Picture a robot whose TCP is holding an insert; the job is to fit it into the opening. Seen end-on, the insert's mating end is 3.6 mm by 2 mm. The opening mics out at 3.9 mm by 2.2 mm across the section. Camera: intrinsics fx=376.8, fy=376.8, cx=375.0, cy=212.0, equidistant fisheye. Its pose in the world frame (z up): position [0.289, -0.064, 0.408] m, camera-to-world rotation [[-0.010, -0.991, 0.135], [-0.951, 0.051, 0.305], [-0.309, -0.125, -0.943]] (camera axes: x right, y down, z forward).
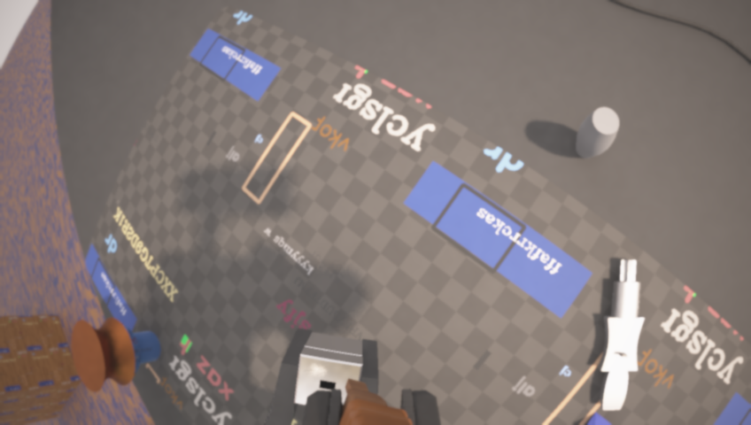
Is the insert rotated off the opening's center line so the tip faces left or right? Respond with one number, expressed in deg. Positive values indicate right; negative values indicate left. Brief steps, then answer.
Tip at (354, 382)
10 mm back along its center line: (361, 403)
If it were straight, that would be at (353, 403)
The difference has a component of 8.0 px right
At about 5.79 px/mm, that's 8.0 / 5.79 = 1.4 mm
Its back end leans asin(1.4 / 10) = 8° that way, so its tip points left
So: -8
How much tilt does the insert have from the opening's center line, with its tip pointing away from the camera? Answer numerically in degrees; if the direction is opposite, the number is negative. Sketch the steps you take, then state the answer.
Tip at (354, 382)
10 mm back along its center line: (361, 403)
If it were straight, that would be at (353, 403)
The difference has a component of 0.0 px towards the camera
At about 5.07 px/mm, that's 0.0 / 5.07 = 0.0 mm
Its back end leans asin(0.0 / 10) = 0° that way
So: 0
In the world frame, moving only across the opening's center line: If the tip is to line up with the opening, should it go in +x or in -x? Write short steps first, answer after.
Move right ≈ -5.7 mm, along [-0.15, -0.92, -0.35]
Move away from the camera ≈ 7.2 mm, along [-0.99, 0.16, 0.00]
x: -5.7 × -0.15 + 7.2 × -0.99 = -6.3 mm
So: -x
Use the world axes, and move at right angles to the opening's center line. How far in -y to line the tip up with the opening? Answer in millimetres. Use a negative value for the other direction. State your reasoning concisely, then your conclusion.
Move right ≈ -5.7 mm, along [-0.15, -0.92, -0.35]
Move away from the camera ≈ 7.2 mm, along [-0.99, 0.16, 0.00]
y: -5.7 × -0.92 + 7.2 × 0.16 = 6.4 mm
So: -6.4
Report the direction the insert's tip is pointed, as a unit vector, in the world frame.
[0.07, 0.47, -0.88]
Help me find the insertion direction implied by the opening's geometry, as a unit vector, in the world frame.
[0.05, 0.35, -0.94]
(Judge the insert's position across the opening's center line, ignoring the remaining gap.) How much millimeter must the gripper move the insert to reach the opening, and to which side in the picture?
5.7 mm to the left
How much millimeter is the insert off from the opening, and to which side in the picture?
5.7 mm to the right
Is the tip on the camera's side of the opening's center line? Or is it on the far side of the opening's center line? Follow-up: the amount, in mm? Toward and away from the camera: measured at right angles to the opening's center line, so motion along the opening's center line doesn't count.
camera's side, 7.2 mm
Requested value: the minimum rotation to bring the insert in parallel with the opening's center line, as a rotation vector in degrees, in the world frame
[-8, 1, 0]
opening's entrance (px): (327, 385)
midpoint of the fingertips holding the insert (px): (371, 398)
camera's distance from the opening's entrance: 9.3 cm
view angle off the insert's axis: 23°
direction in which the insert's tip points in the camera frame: [-0.18, 0.06, 0.98]
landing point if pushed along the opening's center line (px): (355, 361)
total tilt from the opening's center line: 8°
